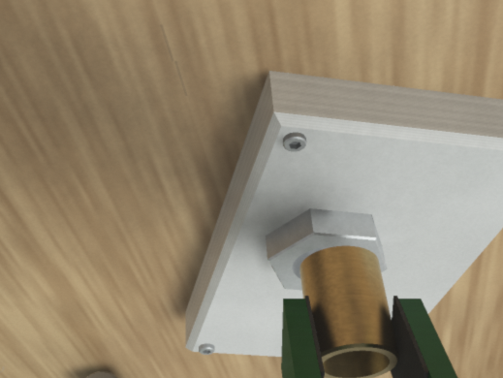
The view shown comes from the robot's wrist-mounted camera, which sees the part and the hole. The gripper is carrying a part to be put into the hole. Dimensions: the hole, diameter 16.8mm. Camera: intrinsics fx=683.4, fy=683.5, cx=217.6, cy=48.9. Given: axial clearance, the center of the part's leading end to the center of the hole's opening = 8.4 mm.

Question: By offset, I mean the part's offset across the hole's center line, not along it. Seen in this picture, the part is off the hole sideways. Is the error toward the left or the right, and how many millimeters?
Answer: Toward the right, 2 mm
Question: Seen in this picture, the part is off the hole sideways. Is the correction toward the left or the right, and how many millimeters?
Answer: Toward the left, 2 mm
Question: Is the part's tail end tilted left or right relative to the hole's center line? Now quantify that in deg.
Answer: 0 degrees
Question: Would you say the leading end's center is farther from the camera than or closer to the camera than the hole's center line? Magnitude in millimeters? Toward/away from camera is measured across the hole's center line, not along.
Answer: 15 mm closer
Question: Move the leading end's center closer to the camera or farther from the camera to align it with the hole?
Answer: Farther
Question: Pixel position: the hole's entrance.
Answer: x=328, y=265
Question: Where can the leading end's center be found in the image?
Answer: x=339, y=266
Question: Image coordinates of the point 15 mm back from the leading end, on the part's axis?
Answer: x=351, y=337
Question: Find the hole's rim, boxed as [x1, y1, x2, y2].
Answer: [292, 246, 364, 283]
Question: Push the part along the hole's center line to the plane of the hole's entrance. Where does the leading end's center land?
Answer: x=333, y=231
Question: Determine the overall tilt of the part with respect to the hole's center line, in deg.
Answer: 0
